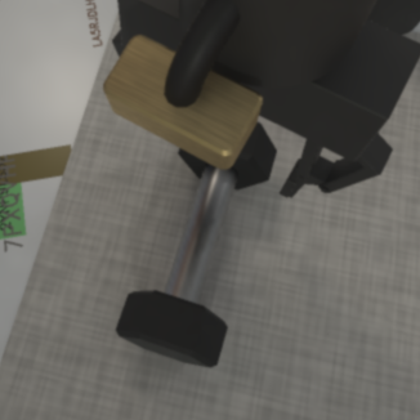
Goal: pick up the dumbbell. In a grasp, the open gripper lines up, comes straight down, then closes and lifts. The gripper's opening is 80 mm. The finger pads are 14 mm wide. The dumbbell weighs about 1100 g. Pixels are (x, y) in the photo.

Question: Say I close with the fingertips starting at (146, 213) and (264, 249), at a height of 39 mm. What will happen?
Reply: It slips out of the fingers as they lift.
